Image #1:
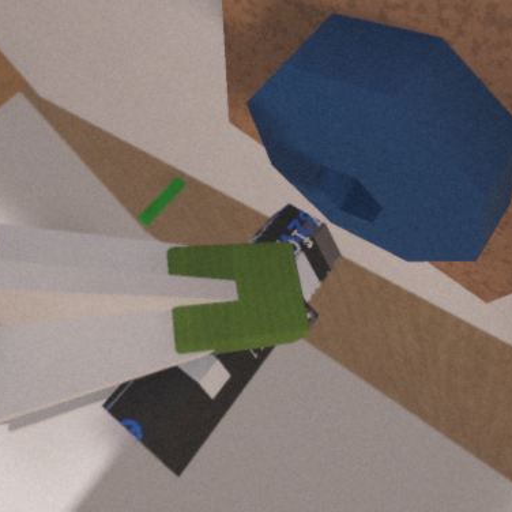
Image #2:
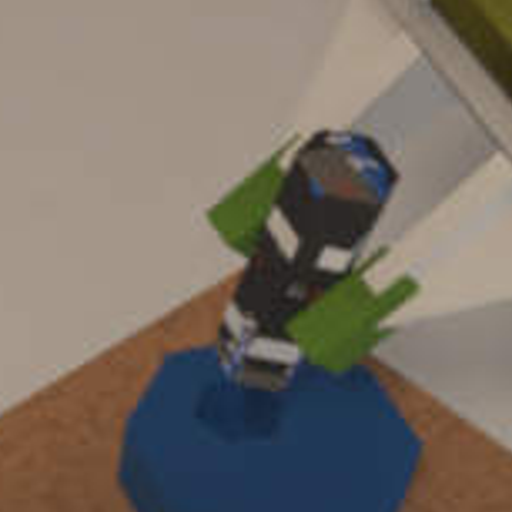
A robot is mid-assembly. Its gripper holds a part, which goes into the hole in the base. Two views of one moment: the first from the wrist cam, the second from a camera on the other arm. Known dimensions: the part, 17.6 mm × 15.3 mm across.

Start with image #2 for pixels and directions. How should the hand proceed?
Tilt the part's back end 9° left and 6° away from the camera, pivoting on its tip. Turn it 17° counterclockwise, as seen from its back end. Shift the part 1.0 mm left and 1.4 mm towards the camera. Then slide it straight in.

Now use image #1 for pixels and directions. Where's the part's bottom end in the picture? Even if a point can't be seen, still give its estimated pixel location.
[305, 234]

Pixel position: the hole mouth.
[346, 194]

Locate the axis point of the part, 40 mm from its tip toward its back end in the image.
[173, 396]

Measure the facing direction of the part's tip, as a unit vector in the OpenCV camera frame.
[0.59, -0.63, 0.51]

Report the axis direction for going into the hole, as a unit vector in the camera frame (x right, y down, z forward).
[0.60, -0.71, 0.36]

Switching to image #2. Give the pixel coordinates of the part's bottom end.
[257, 354]

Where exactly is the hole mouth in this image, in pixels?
[239, 408]

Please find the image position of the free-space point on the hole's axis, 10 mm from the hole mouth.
[248, 370]

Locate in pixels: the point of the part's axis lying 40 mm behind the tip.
[330, 200]

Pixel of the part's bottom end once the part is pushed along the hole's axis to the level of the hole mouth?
[246, 405]

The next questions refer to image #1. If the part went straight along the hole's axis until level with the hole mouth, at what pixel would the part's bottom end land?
[340, 190]

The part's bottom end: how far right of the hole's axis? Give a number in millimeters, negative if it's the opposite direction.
-1.7

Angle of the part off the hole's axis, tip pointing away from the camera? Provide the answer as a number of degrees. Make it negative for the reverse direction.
+10

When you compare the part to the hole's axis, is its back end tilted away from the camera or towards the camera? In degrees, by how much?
towards, 10°
